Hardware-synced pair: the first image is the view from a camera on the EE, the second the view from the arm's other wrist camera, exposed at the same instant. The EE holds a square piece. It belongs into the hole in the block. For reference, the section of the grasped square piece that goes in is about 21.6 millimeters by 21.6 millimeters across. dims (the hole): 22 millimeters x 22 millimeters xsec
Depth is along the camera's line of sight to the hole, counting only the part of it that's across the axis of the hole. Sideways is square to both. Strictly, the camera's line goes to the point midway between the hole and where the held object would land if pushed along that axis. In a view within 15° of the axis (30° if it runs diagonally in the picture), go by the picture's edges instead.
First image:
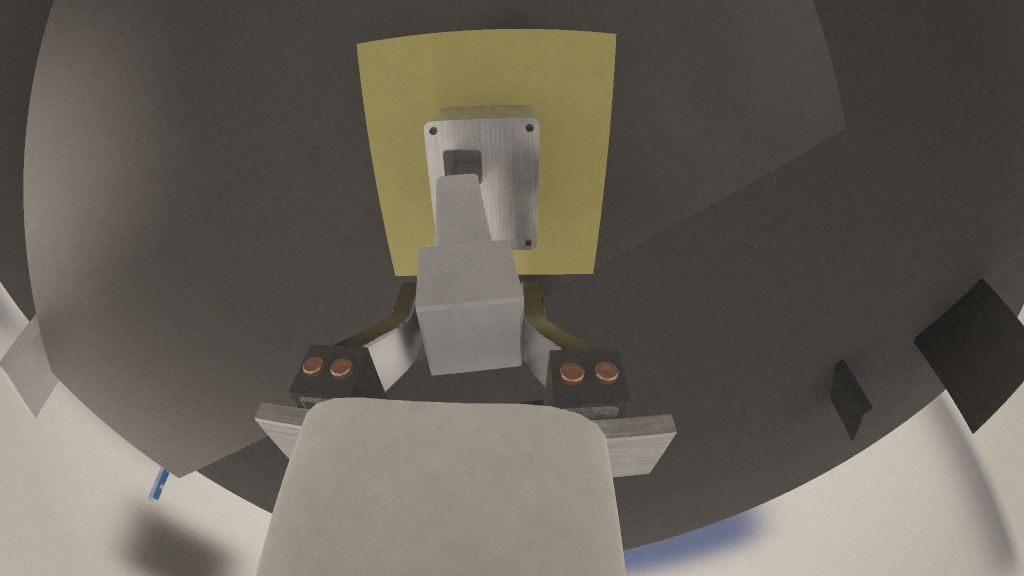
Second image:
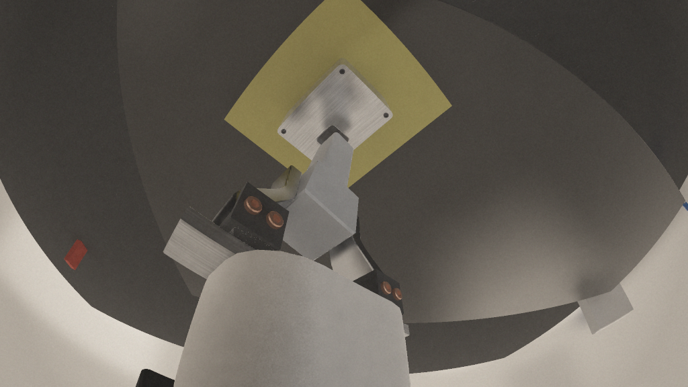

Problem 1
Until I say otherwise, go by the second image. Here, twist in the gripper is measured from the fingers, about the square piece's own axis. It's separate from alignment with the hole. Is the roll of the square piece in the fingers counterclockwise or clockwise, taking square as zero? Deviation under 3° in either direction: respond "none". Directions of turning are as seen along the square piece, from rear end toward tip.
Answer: none

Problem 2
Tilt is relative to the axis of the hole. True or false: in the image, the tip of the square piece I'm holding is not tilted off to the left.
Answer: True

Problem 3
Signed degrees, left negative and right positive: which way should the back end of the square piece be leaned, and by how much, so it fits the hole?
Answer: +6°

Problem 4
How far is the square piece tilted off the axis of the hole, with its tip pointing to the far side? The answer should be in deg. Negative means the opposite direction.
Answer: 7

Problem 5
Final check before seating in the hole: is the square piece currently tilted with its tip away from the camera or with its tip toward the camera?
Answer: It is tilted with its tip 7° away from the camera.

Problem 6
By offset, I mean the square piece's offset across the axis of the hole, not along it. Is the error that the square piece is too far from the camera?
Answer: No

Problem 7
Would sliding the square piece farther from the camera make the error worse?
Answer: No
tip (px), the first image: (458, 193)
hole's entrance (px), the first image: (462, 168)
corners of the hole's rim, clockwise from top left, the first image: (442, 151), (481, 149), (482, 185), (445, 186)
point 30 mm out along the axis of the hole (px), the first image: (455, 188)
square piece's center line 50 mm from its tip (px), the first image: (463, 244)
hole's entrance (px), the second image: (332, 140)
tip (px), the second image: (336, 148)
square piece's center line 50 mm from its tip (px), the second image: (326, 176)
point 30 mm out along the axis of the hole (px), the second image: (331, 156)
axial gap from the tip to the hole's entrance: 23.9 mm
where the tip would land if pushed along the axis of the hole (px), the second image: (336, 136)
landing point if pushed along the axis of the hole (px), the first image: (463, 177)

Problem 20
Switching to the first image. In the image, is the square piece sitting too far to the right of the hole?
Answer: Yes

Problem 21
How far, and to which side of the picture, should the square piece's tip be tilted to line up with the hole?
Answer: 9° to the right

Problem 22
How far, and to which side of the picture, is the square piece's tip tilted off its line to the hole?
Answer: 9° to the left
